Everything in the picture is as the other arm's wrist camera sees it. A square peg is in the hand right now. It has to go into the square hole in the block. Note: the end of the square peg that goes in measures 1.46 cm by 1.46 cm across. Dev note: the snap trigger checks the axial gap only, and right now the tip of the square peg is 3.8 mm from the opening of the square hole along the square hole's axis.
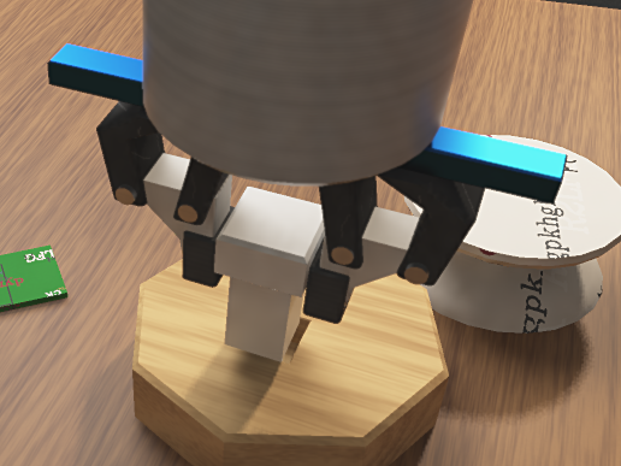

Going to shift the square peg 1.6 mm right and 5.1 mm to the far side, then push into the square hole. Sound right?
Not yet. Swing the square peg's rear end 2° to the far side, pivoting on its leading end. Then make that move, and guide it straight in.
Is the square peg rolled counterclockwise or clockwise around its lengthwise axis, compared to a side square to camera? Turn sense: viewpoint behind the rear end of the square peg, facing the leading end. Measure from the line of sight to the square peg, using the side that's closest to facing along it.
Clockwise
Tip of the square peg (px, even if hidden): (262, 334)
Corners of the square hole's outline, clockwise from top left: (249, 303), (310, 320), (289, 363), (225, 343)
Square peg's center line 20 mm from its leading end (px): (269, 275)
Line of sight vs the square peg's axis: 44°
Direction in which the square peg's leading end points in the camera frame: [0.01, 0.71, 0.70]
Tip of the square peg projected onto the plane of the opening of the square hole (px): (261, 345)
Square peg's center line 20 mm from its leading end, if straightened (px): (266, 272)
